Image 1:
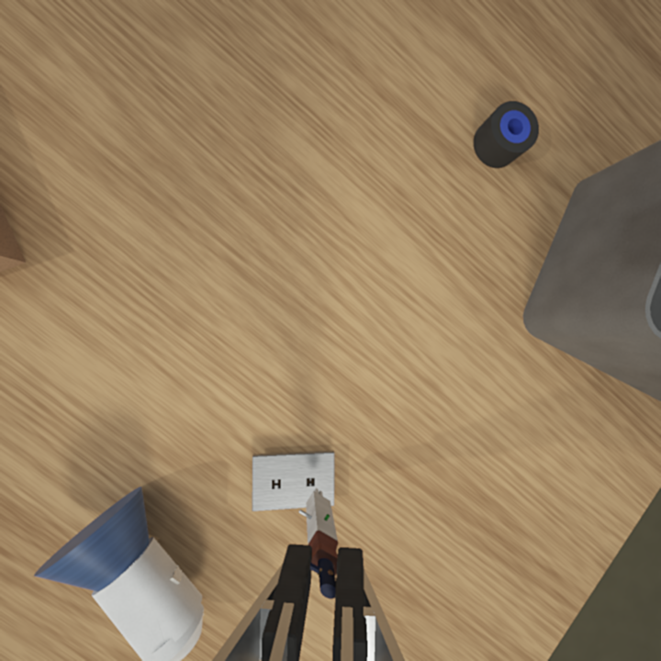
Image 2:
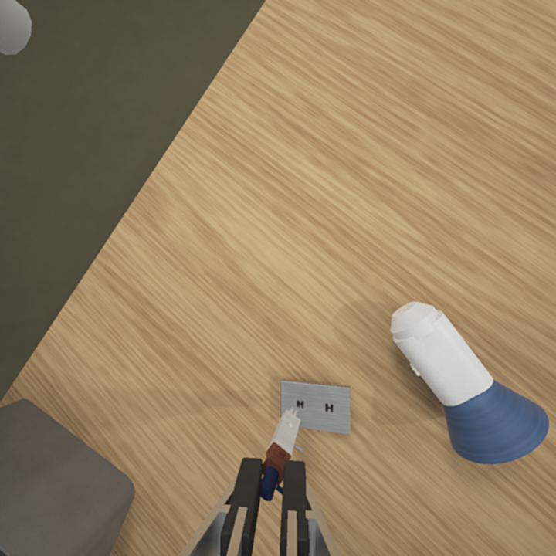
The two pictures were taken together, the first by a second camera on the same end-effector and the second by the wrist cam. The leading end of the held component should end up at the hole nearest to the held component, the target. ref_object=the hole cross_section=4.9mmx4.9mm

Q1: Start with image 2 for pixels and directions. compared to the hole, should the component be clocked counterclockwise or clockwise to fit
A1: counterclockwise
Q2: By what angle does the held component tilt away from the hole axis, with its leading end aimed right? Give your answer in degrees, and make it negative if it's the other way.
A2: -1.5
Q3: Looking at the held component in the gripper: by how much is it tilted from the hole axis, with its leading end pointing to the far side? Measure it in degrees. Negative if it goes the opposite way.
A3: 1.0
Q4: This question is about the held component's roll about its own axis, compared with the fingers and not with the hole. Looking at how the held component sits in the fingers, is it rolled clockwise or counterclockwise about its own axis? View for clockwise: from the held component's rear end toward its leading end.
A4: clockwise
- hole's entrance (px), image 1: (310, 482)
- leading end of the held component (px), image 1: (317, 492)
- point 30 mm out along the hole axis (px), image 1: (314, 509)
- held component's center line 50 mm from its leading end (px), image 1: (324, 553)
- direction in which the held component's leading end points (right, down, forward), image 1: [-0.11, 0.02, 0.99]
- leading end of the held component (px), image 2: (292, 411)
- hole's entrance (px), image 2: (300, 404)
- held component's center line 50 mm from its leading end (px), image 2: (275, 462)
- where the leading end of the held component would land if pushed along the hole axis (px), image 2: (296, 402)
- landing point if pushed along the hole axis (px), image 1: (315, 483)
